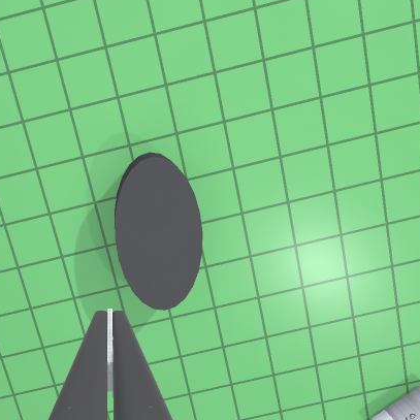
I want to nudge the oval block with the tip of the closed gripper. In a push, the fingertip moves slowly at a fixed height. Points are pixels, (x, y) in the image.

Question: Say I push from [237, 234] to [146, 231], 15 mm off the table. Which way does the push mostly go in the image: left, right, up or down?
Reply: left

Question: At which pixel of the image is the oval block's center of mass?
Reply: [156, 231]

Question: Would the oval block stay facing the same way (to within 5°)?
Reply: Yes.
